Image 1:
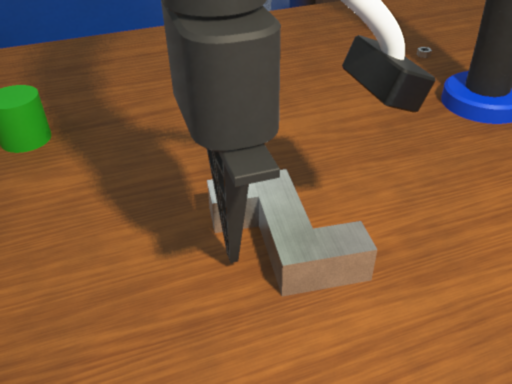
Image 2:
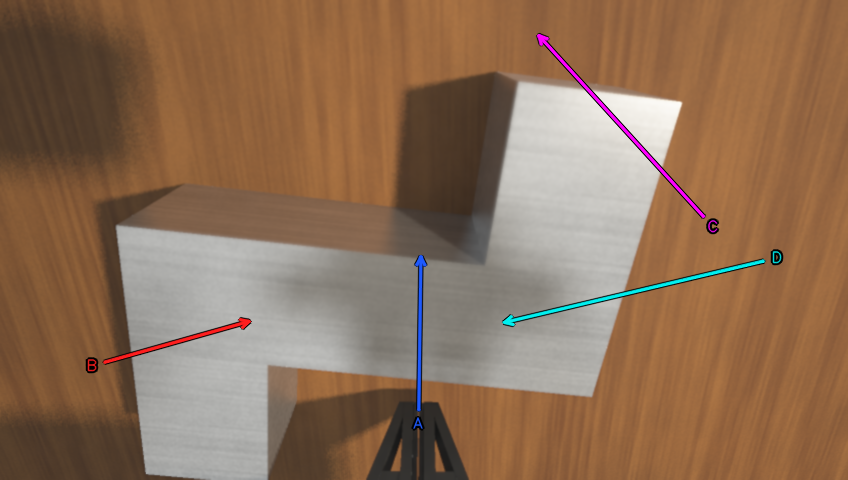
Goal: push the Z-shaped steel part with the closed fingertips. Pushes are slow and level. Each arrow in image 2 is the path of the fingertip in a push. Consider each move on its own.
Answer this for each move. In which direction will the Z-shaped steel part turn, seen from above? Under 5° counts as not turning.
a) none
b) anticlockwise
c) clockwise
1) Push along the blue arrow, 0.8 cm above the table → b
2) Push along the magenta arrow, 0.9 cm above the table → b
